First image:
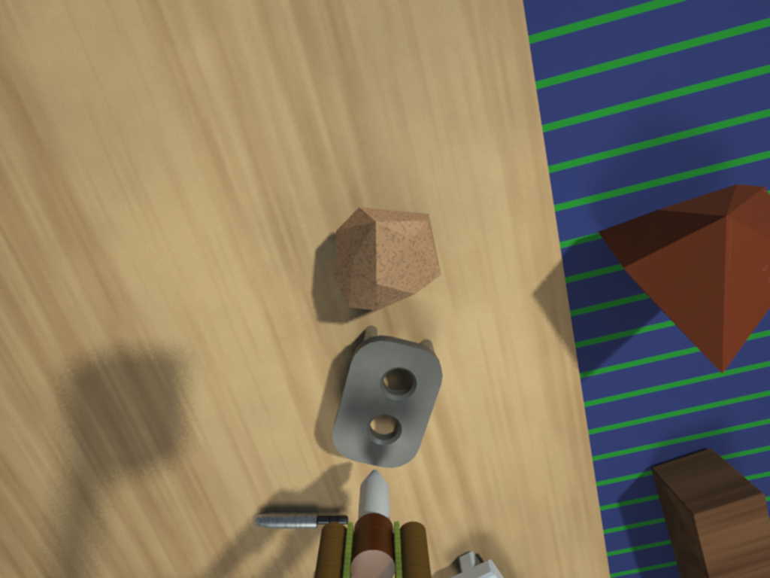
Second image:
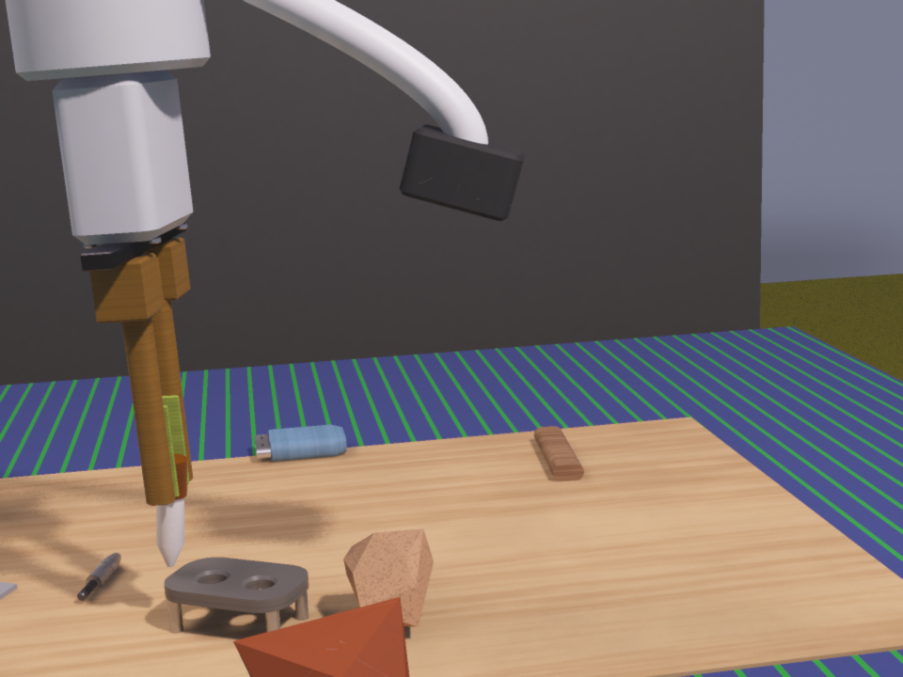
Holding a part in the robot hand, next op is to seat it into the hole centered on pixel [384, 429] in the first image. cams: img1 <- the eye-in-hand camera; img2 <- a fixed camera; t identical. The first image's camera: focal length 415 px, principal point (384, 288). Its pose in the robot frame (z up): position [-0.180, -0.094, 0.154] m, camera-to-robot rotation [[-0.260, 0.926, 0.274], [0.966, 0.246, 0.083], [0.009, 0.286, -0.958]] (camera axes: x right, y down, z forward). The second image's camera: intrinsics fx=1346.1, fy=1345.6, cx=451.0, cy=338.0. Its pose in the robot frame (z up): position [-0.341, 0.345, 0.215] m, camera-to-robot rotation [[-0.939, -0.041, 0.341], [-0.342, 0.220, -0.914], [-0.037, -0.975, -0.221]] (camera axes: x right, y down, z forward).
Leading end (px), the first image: (374, 472)
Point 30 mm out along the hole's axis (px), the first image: (384, 489)
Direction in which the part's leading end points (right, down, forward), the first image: [-0.01, -0.20, 0.98]
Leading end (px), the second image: (170, 565)
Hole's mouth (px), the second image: (211, 576)
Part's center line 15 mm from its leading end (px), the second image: (170, 528)
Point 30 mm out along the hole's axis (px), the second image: (205, 501)
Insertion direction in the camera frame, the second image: [0.04, 0.97, 0.22]
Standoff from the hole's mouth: 3.0 mm
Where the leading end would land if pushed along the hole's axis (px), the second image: (171, 573)
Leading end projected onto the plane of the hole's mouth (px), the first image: (374, 467)
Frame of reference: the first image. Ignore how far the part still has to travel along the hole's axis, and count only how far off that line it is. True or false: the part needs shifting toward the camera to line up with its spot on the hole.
True
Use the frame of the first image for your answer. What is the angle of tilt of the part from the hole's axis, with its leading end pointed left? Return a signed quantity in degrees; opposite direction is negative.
0
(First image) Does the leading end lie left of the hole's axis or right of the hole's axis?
Left
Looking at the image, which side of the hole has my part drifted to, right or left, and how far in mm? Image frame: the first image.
Left, 3.5 mm
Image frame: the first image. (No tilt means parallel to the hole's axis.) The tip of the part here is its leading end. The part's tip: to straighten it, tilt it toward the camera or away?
Toward, by 5°.
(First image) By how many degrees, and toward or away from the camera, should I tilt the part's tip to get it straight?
5 degrees, toward the camera.
